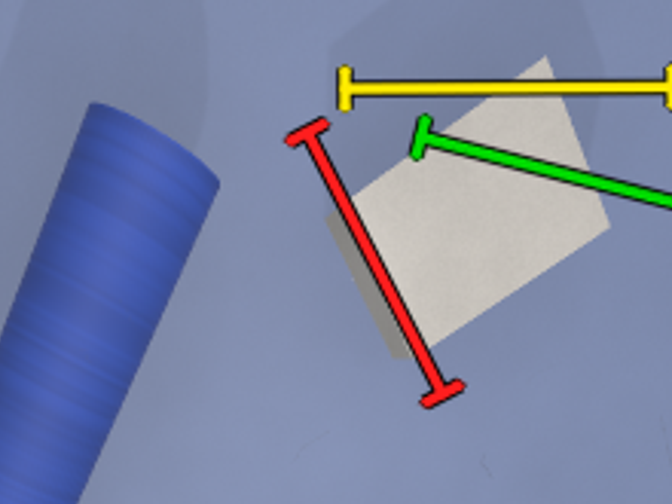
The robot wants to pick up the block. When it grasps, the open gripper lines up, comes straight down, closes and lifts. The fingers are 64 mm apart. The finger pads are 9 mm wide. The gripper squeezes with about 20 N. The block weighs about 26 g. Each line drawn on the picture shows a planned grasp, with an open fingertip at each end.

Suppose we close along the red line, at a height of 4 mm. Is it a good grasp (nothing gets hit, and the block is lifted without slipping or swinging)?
Yes.
